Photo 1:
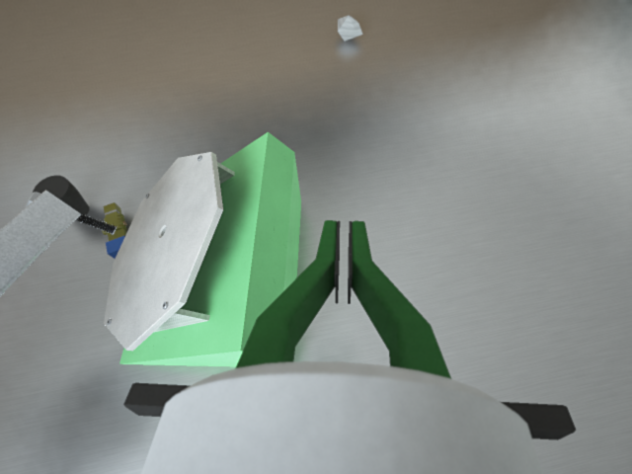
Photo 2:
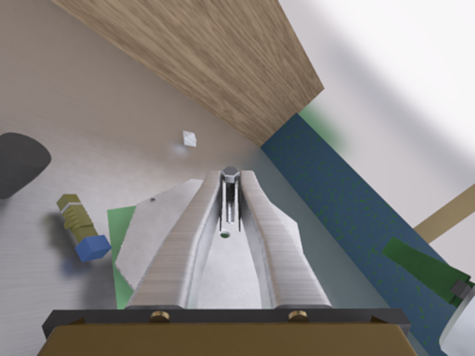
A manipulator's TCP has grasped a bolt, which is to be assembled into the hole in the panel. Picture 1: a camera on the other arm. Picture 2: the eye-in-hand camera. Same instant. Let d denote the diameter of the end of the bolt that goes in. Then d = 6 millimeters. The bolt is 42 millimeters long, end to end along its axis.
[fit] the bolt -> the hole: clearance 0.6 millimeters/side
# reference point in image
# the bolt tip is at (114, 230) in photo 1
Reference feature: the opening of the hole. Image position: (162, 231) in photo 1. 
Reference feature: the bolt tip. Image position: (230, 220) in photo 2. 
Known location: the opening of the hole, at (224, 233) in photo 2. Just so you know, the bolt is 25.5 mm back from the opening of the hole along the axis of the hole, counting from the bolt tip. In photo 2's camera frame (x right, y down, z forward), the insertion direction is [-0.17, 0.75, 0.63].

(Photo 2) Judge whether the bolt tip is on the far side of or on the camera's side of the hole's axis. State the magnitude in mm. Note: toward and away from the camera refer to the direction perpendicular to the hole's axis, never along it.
camera's side, 9 mm
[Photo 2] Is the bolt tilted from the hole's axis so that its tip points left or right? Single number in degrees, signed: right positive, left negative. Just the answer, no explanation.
9
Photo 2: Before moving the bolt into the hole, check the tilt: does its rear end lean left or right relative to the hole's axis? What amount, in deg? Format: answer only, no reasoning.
left, 9°
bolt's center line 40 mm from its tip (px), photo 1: (33, 200)
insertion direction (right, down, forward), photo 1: [0.64, 0.35, 0.69]
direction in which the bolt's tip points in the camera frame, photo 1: [0.73, 0.39, 0.56]
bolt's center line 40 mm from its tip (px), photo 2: (230, 173)
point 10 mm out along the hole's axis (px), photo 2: (226, 224)
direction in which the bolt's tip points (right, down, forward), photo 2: [-0.02, 0.78, 0.62]
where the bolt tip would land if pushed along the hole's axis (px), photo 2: (224, 243)
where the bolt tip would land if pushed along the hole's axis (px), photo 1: (156, 245)
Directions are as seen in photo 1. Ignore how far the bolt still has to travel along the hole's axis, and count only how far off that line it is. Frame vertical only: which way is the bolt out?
Toward the bottom
